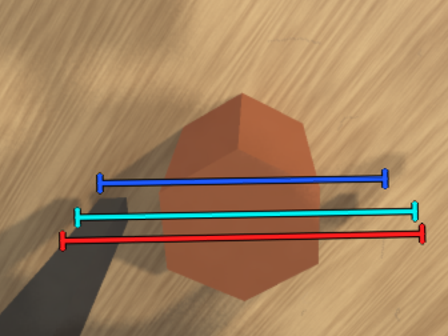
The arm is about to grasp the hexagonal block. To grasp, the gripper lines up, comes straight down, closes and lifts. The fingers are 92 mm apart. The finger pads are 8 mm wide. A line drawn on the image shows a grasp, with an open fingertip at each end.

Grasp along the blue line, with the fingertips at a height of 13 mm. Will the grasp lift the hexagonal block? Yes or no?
Yes
